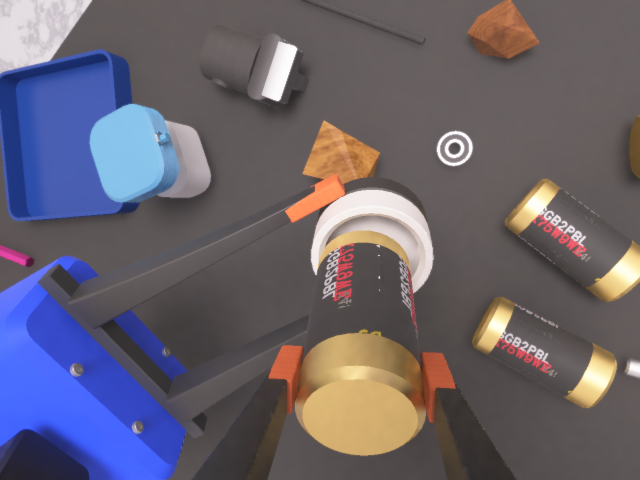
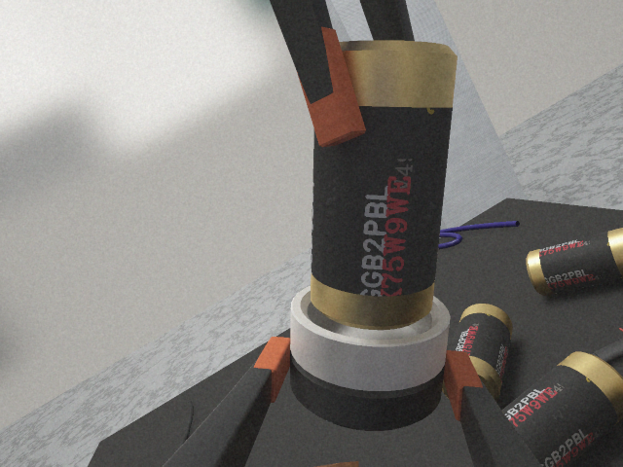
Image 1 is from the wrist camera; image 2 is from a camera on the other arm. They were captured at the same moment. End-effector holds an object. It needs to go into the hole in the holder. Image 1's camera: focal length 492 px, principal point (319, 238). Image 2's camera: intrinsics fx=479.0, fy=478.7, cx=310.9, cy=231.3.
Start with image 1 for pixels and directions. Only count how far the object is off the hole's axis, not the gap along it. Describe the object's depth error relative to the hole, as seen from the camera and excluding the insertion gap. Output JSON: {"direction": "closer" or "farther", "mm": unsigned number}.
{"direction": "farther", "mm": 1.6}
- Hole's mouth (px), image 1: (371, 260)
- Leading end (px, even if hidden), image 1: (363, 266)
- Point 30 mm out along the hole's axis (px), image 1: (371, 318)
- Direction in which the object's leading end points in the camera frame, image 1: [0.09, -0.52, 0.85]
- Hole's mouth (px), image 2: (369, 305)
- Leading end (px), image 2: (370, 305)
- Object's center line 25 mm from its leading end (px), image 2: (375, 210)
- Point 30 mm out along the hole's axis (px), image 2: (376, 193)
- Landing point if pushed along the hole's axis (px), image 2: (369, 310)
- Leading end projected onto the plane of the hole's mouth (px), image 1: (363, 263)

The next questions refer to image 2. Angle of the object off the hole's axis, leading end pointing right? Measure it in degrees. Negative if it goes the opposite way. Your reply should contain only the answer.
0.0

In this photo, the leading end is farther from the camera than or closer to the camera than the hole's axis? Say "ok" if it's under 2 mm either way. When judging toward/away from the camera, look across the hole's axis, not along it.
Closer

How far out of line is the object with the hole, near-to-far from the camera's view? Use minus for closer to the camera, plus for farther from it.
-3.0 mm
